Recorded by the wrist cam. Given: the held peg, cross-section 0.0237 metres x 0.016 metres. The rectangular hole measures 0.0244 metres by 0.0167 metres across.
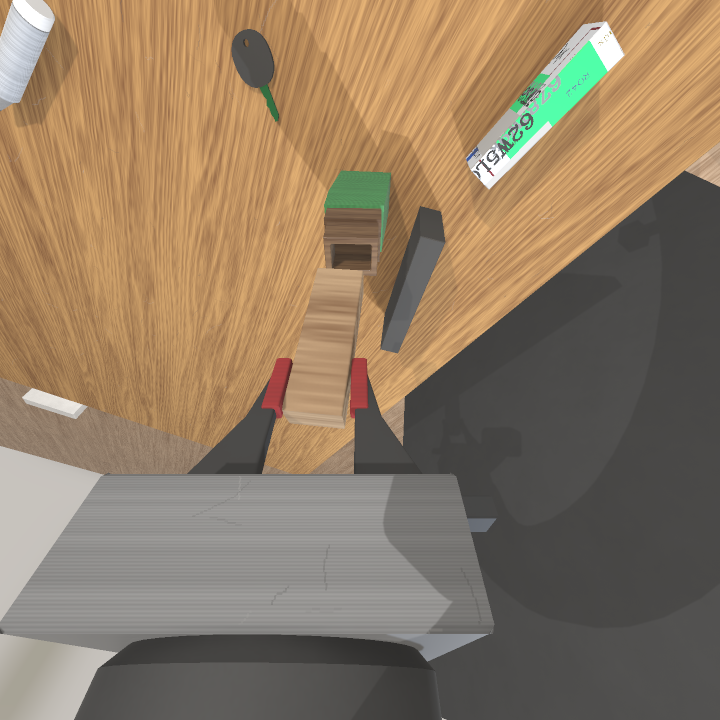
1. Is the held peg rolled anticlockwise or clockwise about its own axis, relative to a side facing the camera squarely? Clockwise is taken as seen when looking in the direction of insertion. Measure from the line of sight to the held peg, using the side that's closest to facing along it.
Anticlockwise
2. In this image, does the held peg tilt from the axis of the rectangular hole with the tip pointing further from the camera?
No
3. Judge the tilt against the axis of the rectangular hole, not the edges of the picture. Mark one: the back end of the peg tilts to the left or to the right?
left
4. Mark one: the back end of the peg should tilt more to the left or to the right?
right
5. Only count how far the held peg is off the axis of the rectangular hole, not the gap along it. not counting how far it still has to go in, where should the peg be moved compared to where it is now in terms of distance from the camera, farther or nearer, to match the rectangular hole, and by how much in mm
farther, 2.4 mm
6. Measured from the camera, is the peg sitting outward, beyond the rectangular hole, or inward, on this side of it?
Inward
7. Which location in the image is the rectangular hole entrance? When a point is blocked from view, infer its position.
(351, 257)
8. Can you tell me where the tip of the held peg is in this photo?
(341, 280)
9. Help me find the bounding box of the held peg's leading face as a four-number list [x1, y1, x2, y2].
[317, 267, 363, 292]
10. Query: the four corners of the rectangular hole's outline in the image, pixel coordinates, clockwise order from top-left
(330, 244), (371, 244), (370, 270), (332, 269)
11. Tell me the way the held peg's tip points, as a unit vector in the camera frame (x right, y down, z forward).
[0.11, -0.86, 0.50]
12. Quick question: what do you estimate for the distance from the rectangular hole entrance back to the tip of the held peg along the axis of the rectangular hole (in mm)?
30.5 mm
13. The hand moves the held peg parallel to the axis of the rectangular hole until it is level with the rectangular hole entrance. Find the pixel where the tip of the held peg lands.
(345, 253)
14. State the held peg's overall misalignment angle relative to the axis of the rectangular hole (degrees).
13°
